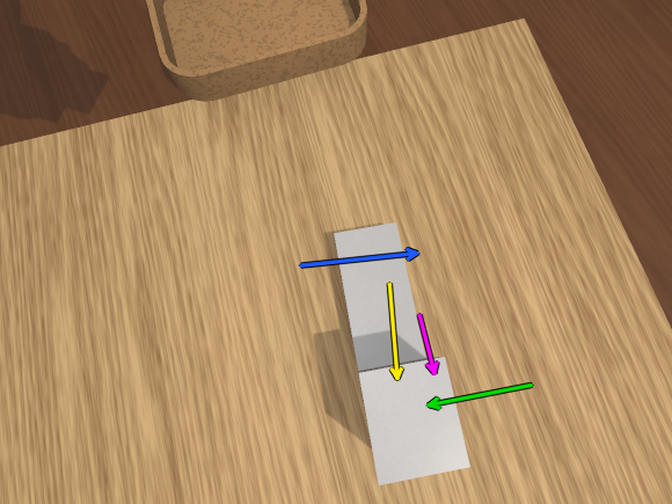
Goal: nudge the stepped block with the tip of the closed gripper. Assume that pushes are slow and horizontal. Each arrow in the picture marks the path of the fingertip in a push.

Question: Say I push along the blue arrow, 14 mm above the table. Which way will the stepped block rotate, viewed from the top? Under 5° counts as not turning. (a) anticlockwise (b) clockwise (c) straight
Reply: b

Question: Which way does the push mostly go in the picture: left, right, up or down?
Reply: right

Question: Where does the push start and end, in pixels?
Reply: From (301, 265) to (416, 253)
